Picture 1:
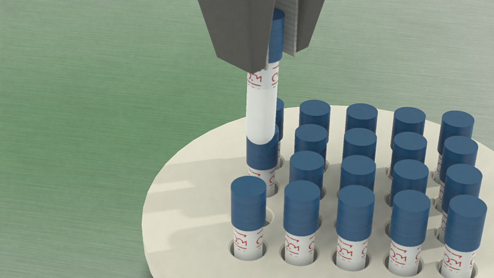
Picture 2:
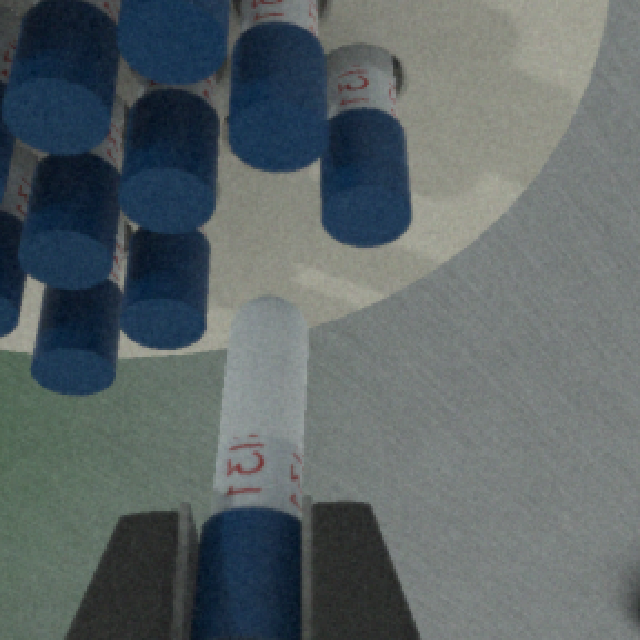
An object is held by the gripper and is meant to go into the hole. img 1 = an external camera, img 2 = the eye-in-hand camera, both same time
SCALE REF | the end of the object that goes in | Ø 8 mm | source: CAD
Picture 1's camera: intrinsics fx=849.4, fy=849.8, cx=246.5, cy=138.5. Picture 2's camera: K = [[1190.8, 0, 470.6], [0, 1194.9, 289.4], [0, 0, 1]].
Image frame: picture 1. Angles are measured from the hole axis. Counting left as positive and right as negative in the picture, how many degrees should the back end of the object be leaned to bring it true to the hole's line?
2°
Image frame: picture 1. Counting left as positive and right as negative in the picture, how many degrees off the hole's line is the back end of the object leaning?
-2°
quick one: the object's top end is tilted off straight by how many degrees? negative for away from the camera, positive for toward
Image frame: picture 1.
-2°
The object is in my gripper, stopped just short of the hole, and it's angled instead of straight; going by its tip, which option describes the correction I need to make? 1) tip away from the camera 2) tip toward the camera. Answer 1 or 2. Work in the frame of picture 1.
1
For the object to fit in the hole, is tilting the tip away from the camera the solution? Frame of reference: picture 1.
Yes
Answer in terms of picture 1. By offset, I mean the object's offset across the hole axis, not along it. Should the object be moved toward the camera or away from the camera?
away from the camera
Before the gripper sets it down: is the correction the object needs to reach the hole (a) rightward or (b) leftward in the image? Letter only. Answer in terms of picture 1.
b
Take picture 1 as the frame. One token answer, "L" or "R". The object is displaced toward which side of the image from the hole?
R
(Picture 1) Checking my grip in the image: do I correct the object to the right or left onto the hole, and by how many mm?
Left, 1.0 mm
